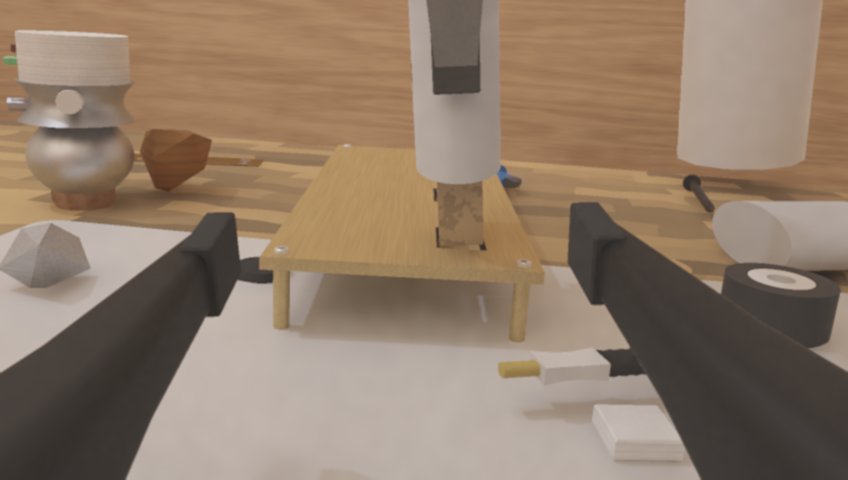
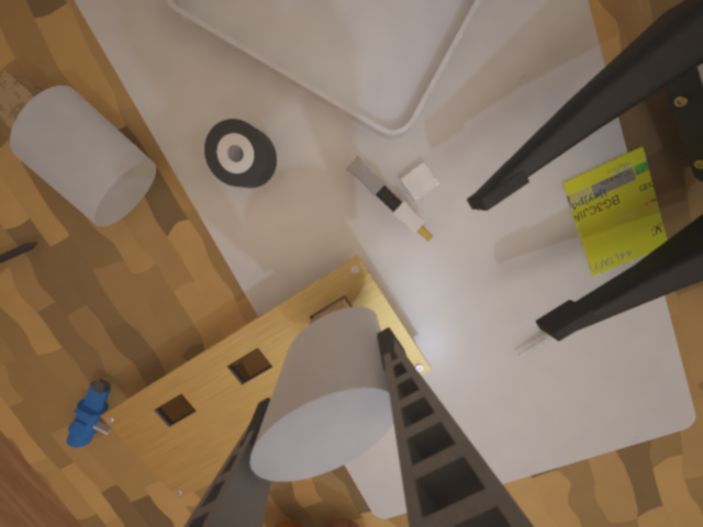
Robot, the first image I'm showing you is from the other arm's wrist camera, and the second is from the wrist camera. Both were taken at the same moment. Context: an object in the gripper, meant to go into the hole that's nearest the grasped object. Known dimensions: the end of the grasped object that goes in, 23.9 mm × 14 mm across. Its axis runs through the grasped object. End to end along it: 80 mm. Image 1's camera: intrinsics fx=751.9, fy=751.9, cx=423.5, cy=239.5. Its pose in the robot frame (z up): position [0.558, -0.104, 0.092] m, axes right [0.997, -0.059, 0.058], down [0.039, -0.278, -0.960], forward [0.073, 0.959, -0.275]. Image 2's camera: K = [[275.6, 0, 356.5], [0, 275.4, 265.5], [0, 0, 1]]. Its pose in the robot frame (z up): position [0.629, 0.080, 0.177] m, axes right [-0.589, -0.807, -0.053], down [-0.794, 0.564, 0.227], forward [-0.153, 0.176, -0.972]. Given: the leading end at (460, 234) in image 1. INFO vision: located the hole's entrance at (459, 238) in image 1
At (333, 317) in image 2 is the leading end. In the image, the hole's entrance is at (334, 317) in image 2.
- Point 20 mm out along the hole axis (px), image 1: (464, 179)
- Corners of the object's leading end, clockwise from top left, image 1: (439, 225), (477, 223), (482, 244), (440, 246)
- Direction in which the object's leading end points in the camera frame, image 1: [0.04, 0.95, 0.31]
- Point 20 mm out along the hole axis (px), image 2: (329, 332)
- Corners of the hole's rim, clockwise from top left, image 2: (311, 317), (344, 297), (357, 316), (324, 335)
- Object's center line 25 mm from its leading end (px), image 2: (331, 341)
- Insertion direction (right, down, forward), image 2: [0.05, -0.23, 0.97]
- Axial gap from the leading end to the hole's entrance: 1.3 mm
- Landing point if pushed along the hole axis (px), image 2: (334, 317)
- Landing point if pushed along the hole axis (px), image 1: (459, 238)
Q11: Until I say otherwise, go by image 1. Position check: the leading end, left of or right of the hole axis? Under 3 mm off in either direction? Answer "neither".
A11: neither
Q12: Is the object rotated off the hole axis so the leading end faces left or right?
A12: Right
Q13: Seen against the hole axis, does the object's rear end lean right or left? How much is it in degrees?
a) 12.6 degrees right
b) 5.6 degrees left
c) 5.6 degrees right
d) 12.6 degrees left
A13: b
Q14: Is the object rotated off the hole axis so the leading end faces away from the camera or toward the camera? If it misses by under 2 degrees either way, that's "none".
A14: Away
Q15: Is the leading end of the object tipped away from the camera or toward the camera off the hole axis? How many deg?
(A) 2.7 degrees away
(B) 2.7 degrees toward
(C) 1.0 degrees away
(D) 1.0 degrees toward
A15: A
